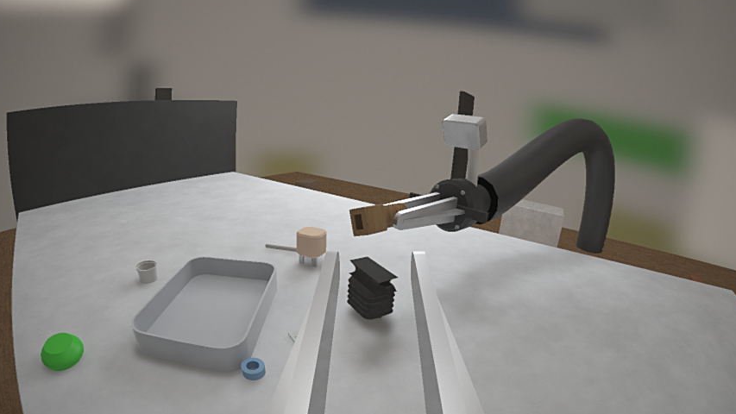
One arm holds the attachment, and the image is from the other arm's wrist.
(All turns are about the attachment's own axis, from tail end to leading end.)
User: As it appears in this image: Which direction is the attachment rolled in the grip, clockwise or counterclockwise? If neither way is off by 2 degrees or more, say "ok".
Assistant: Counterclockwise
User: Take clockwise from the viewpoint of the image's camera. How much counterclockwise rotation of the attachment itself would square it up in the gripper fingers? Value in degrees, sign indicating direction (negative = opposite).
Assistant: -21
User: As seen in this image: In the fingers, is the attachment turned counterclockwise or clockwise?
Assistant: Counterclockwise
